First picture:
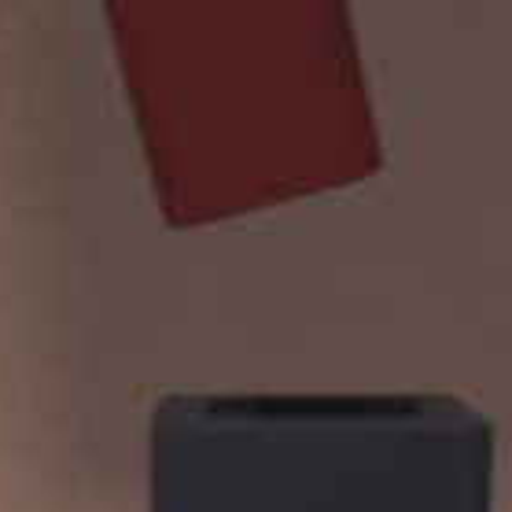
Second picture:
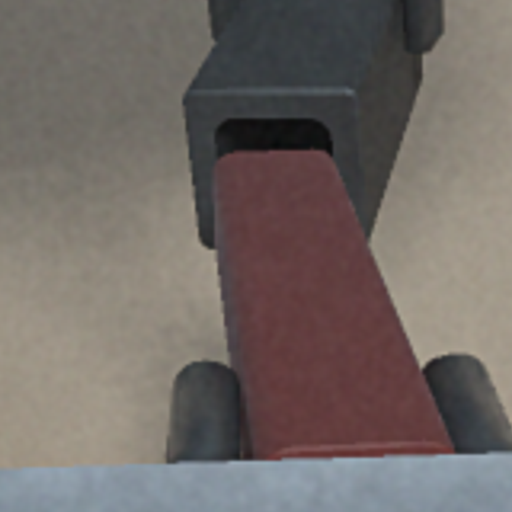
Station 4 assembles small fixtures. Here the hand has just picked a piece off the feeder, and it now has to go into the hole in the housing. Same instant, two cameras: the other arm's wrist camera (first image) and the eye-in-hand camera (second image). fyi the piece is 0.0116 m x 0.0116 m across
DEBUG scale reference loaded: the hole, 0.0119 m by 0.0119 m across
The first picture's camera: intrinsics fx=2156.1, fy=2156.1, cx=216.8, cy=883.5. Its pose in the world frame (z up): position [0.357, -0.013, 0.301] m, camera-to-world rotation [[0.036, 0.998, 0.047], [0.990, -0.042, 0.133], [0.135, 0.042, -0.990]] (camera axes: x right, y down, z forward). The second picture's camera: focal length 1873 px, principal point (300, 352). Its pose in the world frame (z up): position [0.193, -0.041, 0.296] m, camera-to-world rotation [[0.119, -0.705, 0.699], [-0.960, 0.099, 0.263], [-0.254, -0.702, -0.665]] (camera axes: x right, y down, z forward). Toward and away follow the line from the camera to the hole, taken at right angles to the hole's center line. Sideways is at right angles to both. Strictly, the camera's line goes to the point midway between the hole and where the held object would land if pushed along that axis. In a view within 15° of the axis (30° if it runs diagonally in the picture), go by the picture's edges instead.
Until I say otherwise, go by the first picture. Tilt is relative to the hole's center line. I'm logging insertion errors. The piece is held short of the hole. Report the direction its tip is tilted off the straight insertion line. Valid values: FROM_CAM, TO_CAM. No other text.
FROM_CAM
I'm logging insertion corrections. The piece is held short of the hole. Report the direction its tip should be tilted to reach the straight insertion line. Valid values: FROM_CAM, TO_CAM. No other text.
TO_CAM
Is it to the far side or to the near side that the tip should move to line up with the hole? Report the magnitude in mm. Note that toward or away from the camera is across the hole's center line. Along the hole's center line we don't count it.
1.6 mm to the far side
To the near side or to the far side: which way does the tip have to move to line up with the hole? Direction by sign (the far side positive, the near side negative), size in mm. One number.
1.6
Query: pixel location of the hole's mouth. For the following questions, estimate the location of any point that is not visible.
(314, 407)
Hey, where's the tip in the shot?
(274, 182)
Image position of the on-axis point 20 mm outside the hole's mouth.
(320, 15)
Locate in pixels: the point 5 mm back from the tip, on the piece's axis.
(249, 85)
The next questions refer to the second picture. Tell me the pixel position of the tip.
(275, 210)
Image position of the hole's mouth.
(276, 173)
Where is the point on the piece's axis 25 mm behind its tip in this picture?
(295, 287)
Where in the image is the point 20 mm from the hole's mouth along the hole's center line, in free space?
(234, 265)
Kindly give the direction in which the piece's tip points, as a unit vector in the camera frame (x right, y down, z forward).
[-0.08, -0.32, 0.94]
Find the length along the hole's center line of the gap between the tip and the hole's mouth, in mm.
11.7
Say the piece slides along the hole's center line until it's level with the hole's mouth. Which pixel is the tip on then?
(297, 159)
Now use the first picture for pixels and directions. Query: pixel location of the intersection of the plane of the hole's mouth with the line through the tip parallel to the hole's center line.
(272, 409)
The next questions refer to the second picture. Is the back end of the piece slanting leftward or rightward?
It slants rightward.
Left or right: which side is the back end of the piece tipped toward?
Right
